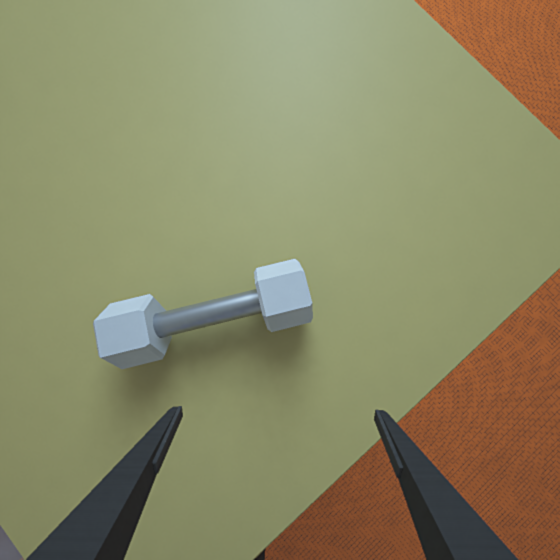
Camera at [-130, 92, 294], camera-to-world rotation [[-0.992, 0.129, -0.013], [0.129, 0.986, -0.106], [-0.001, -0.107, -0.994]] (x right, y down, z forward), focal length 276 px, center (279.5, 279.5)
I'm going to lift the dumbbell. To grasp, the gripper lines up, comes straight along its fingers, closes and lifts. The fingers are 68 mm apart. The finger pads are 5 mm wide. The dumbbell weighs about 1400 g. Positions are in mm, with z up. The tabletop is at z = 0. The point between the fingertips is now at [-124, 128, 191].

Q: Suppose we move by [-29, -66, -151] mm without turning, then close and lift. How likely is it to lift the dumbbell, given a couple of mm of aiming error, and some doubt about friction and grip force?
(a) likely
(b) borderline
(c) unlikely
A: c
